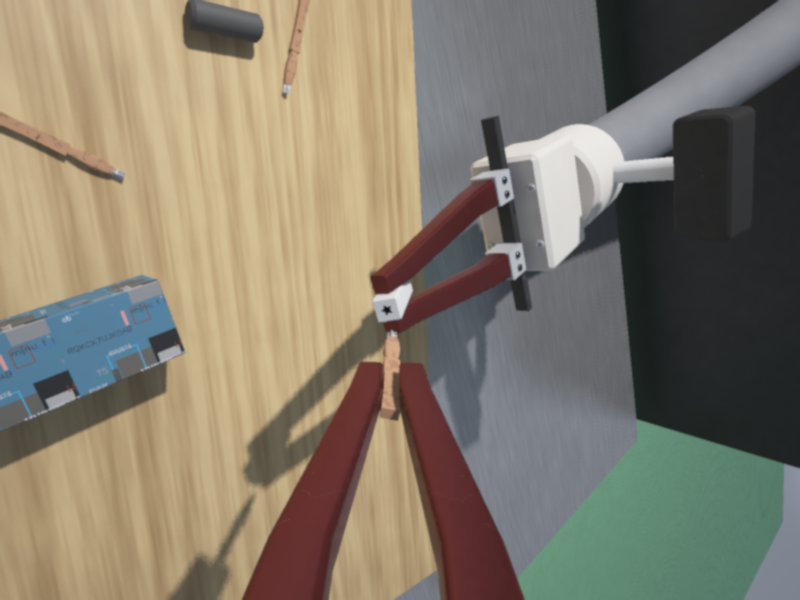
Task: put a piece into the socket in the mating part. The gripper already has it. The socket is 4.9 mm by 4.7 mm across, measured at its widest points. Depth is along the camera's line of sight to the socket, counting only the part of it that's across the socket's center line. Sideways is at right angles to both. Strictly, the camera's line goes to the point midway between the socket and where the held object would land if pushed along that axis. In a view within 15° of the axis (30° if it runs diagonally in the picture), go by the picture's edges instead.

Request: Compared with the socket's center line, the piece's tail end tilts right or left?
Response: Right
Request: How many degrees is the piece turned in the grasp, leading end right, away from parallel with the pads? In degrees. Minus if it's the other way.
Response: 0
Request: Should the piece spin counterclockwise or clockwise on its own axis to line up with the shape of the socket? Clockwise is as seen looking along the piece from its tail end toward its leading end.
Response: Counterclockwise
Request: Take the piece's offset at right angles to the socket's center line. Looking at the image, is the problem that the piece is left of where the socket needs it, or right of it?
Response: It's right of it.
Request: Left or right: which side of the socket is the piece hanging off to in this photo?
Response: right
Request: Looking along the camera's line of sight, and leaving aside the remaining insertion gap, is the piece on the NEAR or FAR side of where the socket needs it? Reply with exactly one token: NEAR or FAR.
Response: FAR
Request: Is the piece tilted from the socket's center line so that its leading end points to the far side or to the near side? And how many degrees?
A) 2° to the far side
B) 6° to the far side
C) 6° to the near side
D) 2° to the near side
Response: B
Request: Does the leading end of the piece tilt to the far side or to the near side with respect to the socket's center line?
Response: Far side
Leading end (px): (392, 333)
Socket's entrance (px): (386, 310)
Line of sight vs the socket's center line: 27°
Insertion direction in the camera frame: [0.17, -0.39, 0.90]
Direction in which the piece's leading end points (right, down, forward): [0.00, -0.35, 0.94]
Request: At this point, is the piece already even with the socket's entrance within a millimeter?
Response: Yes
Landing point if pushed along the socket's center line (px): (392, 333)
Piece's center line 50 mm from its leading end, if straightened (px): (365, 398)
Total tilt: 11°
